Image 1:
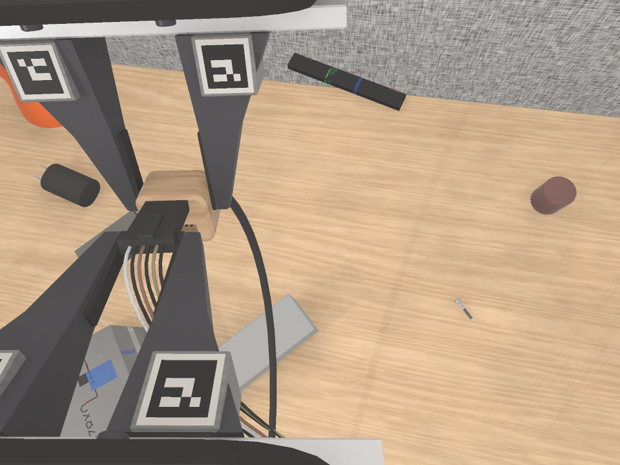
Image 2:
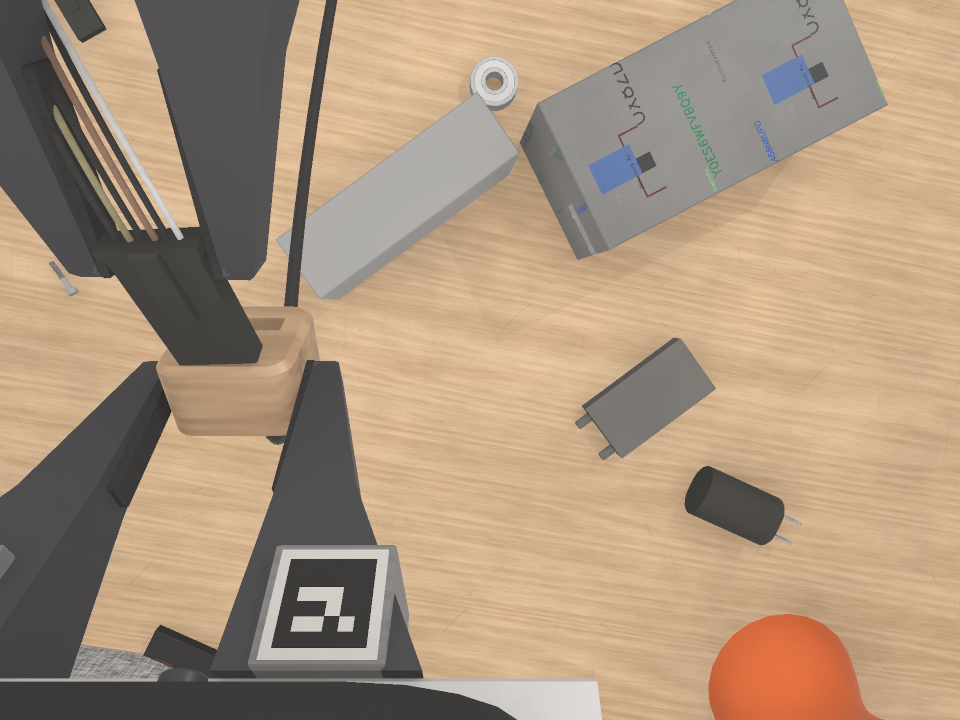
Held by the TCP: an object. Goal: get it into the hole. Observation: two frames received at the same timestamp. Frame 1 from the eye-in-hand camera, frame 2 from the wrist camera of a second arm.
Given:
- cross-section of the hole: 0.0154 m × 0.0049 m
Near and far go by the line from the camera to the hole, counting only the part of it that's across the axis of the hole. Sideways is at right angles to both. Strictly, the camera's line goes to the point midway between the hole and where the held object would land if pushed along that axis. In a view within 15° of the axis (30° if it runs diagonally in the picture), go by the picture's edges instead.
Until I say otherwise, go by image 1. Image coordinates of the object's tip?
[167, 206]
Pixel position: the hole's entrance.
[177, 229]
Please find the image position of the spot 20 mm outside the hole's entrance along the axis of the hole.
[164, 269]
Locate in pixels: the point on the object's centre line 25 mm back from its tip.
[149, 241]
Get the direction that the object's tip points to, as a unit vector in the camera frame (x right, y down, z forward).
[-0.08, -0.50, 0.87]
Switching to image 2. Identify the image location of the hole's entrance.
[244, 324]
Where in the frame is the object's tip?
[221, 356]
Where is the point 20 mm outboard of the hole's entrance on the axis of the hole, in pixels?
[221, 232]
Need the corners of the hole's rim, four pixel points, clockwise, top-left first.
[211, 317], [285, 317], [279, 330], [202, 330]
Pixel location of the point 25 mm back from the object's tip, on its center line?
[157, 253]
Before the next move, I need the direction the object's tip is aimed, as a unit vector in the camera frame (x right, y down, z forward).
[0.08, 0.63, 0.77]
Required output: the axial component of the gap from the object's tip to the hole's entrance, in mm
1.2 mm
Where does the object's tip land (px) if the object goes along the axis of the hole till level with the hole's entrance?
[223, 361]
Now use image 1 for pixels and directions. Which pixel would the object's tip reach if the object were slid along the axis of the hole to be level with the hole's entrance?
[168, 203]
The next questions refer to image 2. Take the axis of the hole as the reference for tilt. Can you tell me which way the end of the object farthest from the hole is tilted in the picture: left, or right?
Left
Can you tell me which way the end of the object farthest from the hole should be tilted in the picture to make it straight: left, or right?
Right
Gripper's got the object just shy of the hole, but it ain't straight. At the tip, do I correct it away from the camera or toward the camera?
Toward
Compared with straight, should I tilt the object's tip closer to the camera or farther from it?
Closer to the camera.
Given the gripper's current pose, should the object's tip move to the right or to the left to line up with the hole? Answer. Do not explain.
Right
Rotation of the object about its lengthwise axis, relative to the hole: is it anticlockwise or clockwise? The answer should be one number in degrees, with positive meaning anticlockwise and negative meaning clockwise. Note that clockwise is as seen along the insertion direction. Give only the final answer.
-2.5
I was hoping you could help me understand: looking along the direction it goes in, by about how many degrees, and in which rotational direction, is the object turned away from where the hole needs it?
2.5° clockwise
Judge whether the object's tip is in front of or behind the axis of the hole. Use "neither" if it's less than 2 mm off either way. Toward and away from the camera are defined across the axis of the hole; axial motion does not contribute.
In front
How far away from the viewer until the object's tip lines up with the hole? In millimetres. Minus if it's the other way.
+11.7
